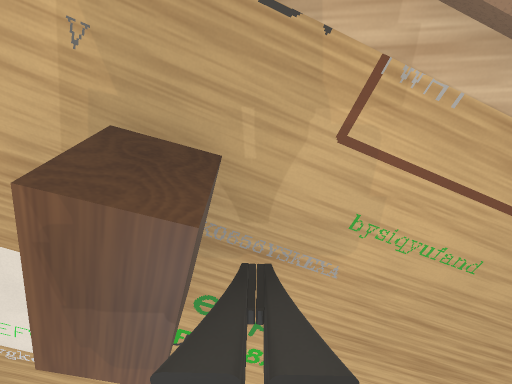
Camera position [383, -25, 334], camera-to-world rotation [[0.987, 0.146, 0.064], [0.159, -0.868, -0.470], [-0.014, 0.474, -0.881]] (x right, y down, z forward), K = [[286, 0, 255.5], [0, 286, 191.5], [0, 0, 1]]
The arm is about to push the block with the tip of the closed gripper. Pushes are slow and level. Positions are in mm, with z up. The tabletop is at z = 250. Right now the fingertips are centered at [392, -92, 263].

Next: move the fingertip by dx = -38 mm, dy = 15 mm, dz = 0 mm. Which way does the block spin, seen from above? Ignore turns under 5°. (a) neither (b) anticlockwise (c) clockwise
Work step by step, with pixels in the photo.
The push goes from [256, 270] to [137, 215].
In the photo, it goes mostly left.
The center of mass is at [134, 255]. Projected to the push's height, it's at [142, 242].
The push's line passes above the center of mass.
Pushing left, above the center of mass, turns it counterclockwise.
Answer: b

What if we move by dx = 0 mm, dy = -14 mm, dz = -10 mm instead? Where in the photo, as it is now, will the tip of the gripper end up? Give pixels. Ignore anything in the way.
[250, 278]
